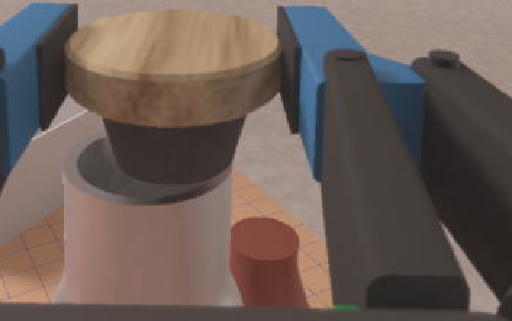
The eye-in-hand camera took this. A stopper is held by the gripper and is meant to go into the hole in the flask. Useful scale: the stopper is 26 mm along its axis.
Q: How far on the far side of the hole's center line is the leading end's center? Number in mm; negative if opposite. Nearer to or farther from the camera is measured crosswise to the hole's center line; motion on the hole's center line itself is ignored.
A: -9.5

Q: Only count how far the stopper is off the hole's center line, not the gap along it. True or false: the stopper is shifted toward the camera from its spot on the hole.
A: True

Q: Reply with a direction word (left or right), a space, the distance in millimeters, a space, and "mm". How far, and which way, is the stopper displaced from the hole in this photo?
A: right 5.7 mm

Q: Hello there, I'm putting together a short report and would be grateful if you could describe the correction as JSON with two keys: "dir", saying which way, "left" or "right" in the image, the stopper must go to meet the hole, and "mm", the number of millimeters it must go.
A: {"dir": "left", "mm": 5.7}
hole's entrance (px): [148, 159]
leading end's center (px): [174, 153]
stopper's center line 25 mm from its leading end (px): [174, 42]
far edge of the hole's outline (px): [150, 128]
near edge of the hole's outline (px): [146, 197]
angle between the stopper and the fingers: 90.0 degrees
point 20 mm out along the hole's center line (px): [149, 76]
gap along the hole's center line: 6.2 mm
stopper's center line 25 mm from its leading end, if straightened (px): [176, 41]
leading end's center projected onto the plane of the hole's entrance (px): [174, 180]
